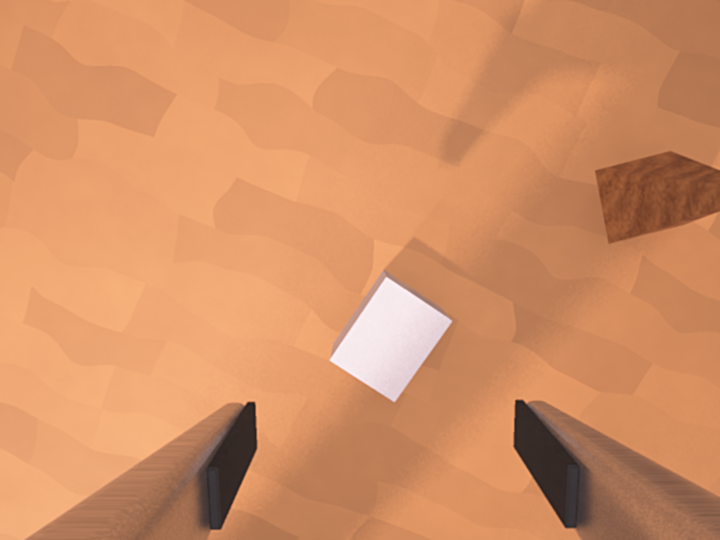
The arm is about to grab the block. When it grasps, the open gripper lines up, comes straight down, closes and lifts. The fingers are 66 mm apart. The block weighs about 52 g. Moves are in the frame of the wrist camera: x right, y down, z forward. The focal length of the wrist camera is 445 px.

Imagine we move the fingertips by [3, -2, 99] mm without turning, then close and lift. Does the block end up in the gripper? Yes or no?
No

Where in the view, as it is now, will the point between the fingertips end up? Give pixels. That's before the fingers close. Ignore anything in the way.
[379, 348]

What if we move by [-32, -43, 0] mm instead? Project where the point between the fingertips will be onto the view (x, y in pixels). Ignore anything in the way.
[260, 255]

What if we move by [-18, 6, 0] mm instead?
[313, 447]

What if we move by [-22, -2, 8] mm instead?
[304, 405]

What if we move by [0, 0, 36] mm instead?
[378, 387]
